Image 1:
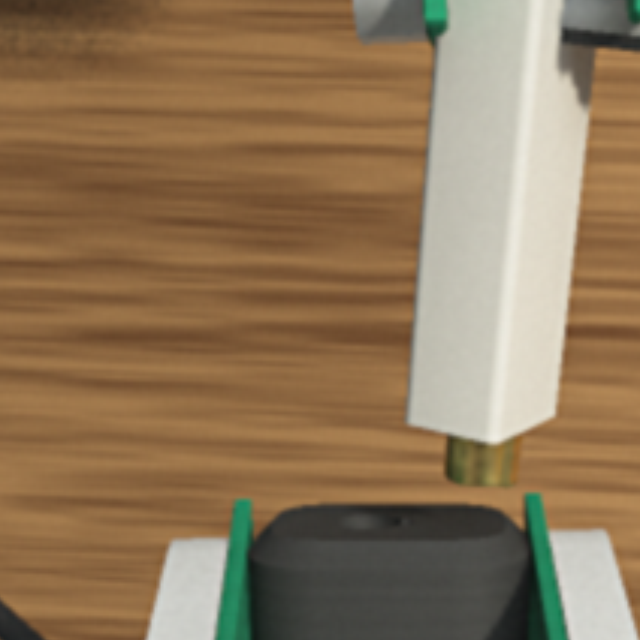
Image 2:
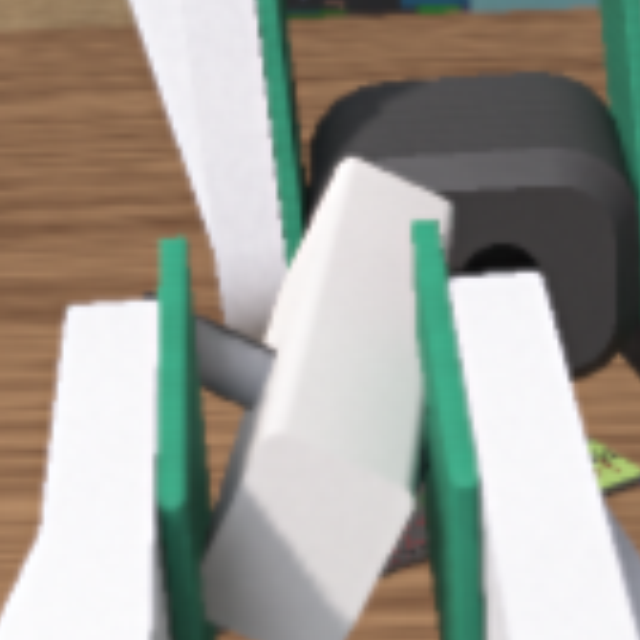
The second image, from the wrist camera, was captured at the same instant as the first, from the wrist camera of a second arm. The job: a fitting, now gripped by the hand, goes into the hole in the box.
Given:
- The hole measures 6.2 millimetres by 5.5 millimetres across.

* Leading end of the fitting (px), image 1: [475, 477]
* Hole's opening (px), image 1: [369, 521]
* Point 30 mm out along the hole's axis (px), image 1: [365, 135]
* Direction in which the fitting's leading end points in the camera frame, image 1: [-0.07, 0.91, 0.41]
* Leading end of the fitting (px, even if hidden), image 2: [371, 230]
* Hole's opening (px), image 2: [500, 280]
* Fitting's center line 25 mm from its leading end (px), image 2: [342, 360]
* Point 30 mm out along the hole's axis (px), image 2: [533, 498]
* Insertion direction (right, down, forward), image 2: [0.01, -0.48, 0.88]
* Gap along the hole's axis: 4.8 mm
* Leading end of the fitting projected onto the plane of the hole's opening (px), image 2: [370, 200]
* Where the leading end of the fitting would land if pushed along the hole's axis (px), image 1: [474, 539]
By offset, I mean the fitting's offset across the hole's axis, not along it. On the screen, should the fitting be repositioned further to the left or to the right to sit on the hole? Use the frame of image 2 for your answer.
It should be repositioned further to the right.
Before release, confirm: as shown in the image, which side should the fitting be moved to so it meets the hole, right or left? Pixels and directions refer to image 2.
Right
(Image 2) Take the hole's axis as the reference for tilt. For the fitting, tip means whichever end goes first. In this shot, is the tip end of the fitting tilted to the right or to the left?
It's tilted to the right.
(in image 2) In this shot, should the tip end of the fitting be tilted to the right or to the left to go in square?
It should be tilted to the left.
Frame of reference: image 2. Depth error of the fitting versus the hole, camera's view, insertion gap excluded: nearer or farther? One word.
nearer
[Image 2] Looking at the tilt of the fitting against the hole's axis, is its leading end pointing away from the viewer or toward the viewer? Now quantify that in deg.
7° away
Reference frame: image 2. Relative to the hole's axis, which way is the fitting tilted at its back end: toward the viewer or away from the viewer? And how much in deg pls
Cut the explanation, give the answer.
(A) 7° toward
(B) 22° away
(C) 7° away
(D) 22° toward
A
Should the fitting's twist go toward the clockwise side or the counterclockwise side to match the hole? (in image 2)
counterclockwise
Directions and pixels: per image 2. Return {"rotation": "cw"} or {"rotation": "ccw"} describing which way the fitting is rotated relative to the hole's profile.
{"rotation": "cw"}
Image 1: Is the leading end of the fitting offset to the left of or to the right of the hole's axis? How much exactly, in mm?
8.3 mm right
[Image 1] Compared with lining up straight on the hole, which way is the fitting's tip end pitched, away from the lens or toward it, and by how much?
Away from the lens, 7°
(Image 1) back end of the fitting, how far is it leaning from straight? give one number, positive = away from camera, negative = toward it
-7°
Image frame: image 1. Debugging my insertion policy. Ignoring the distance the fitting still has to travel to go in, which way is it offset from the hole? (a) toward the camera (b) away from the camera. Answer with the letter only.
a
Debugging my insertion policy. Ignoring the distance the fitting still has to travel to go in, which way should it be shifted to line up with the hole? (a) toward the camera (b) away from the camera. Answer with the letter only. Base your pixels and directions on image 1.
b
